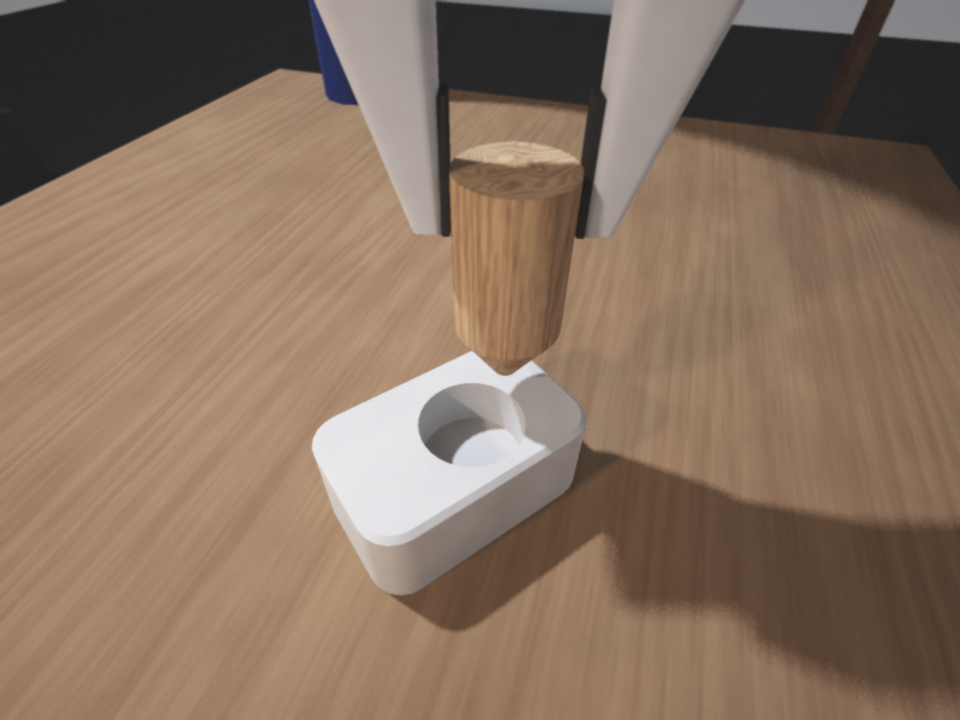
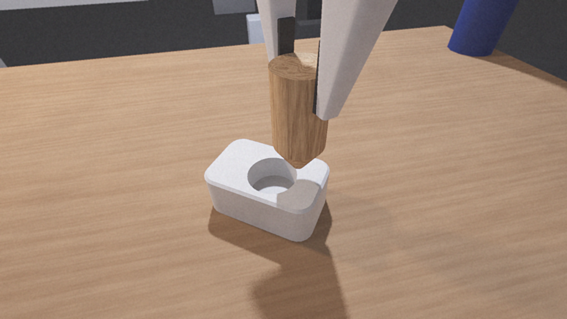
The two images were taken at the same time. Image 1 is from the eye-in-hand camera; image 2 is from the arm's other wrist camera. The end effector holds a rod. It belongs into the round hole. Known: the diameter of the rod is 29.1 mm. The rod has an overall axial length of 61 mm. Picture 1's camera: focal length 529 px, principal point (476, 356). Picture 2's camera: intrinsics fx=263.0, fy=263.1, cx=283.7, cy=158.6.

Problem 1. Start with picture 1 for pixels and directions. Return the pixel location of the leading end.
(504, 368)
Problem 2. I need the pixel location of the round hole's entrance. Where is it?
(471, 422)
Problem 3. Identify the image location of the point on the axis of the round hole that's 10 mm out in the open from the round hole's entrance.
(471, 399)
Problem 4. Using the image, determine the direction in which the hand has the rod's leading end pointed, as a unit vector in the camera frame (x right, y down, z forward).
[0.00, 0.72, 0.69]
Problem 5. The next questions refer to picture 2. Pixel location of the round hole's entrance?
(272, 174)
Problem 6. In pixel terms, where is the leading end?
(298, 165)
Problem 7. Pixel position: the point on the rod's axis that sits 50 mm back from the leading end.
(300, 88)
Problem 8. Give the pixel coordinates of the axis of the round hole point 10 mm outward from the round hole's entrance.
(271, 162)
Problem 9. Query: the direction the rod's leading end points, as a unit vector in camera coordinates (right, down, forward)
[0.02, 0.73, 0.68]
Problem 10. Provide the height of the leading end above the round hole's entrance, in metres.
0.009 m
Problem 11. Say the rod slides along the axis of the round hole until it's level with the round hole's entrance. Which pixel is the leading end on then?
(298, 176)
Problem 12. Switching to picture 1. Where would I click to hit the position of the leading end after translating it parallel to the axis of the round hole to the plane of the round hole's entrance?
(503, 389)
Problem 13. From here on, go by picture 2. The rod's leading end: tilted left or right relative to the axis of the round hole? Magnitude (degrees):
Left, 0.1°
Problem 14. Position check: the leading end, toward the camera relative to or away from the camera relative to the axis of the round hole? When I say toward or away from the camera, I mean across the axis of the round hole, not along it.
Toward
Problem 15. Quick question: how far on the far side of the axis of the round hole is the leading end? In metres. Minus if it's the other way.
-0.002
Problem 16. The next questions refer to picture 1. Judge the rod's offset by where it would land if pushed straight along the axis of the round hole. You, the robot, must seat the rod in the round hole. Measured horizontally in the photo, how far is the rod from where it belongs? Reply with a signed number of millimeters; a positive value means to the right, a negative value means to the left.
+9 mm
